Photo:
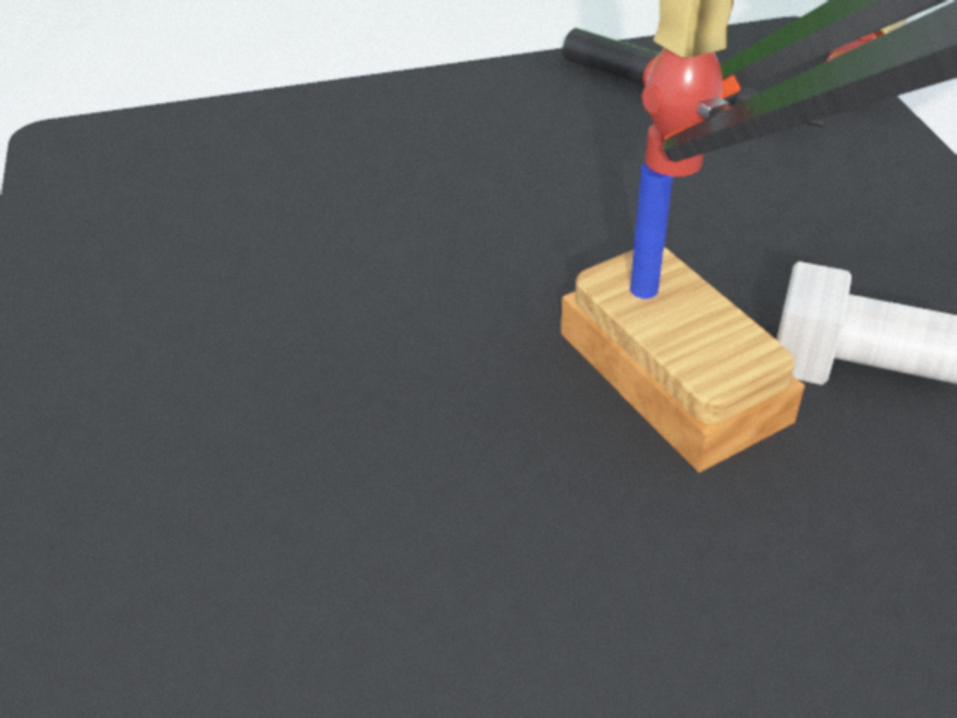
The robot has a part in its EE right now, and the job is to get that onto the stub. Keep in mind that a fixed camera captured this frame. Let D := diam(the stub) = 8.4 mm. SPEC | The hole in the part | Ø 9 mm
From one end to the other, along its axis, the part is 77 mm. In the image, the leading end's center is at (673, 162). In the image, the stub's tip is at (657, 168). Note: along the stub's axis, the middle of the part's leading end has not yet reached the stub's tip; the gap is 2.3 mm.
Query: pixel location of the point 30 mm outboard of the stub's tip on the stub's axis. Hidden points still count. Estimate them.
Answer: (668, 64)

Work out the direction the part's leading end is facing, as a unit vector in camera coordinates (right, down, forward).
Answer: [-0.01, 0.77, 0.64]

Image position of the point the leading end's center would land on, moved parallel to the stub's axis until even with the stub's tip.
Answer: (672, 170)

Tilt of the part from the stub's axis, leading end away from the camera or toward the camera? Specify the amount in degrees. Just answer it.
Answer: Toward, 4.4 degrees

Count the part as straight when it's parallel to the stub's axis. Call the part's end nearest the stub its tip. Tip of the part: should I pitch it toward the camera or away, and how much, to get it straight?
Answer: Away, 4.4°

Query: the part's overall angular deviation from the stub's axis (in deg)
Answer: 4.5 degrees
